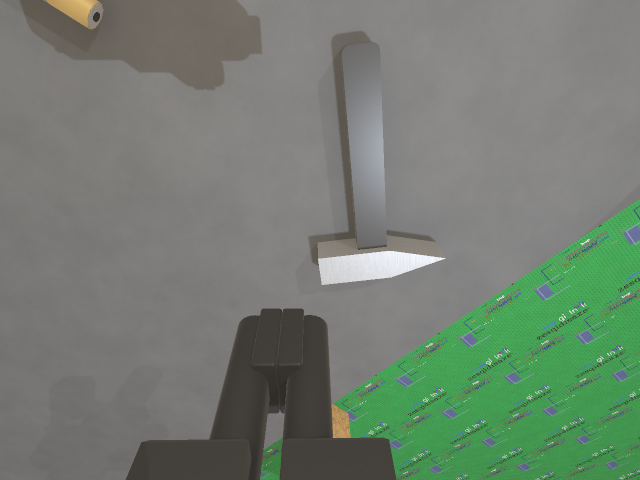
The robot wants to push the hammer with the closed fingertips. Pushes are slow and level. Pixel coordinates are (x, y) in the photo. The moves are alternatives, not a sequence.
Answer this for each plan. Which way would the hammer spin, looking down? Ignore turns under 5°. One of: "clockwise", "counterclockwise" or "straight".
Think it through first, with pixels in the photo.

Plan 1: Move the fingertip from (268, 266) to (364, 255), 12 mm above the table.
Center of mass: (367, 250)
Looking along the push, its line passes 7 mm right of the center of mass.
Pushing on the right turns it counterclockwise.
Answer: counterclockwise

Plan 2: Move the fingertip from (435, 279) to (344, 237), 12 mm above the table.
Center of mass: (367, 250)
Looking along the push, its line passes 1 mm right of the center of mass.
The fingertip meets that side 39° from head-on, so it slides along it, and the force ends up right of the center of mass.
That turns it counterclockwise.
Answer: counterclockwise

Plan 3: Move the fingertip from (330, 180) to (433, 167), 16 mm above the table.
Center of mass: (367, 250)
Looking along the push, its line passes 71 mm left of the center of mass.
Pushing on the left turns it clockwise.
Answer: clockwise

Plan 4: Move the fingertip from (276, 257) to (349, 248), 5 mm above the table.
Center of mass: (367, 250)
Looking along the push, its line passes 1 mm right of the center of mass.
That leaves almost no lever to turn it.
Answer: straight
